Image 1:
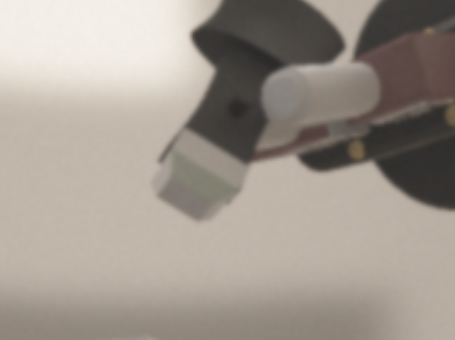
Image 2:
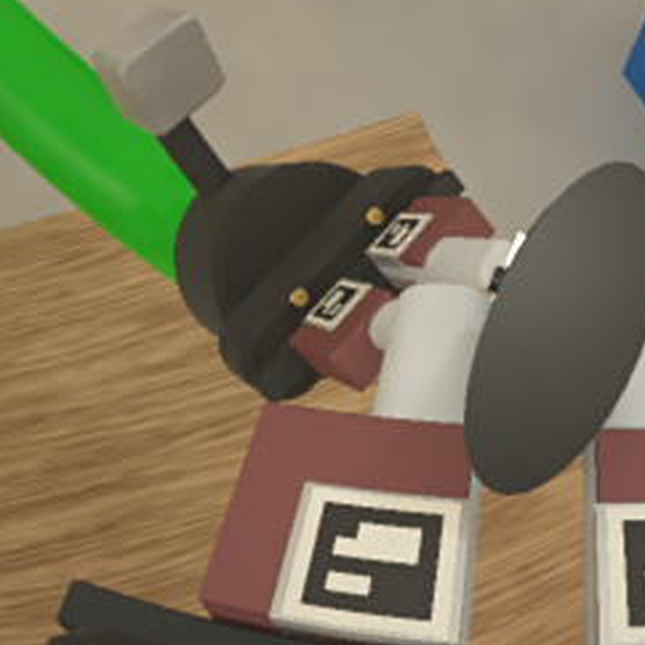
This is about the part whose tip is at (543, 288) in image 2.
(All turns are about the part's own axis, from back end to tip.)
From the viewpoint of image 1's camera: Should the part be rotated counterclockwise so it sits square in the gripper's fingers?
No
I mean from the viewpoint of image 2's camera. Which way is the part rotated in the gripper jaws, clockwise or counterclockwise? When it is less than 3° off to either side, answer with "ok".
Clockwise
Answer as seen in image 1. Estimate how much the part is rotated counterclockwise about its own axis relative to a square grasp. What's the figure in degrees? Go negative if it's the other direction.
19
